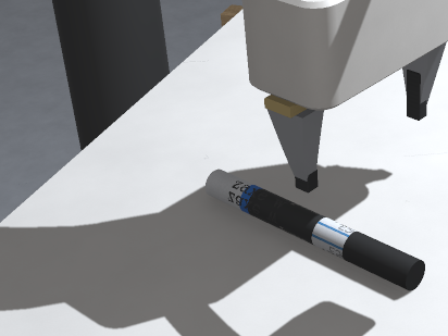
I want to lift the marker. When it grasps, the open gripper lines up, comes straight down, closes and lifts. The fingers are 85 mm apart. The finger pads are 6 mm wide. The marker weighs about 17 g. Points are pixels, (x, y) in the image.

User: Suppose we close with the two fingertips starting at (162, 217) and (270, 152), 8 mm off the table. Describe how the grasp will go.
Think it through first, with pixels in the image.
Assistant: Way in: clear.
The fingers overlap it by 8 mm from their tips.
Width at the pads: 15 mm
Once gripped, the pads press on it about 5° from head-on.
Weight: about 17 g
Center of mass: (308, 225), 69 mm horizontally from the middle of where it's gripped
The pads can hold that.
Answer: It's held firmly, and lifts cleanly.
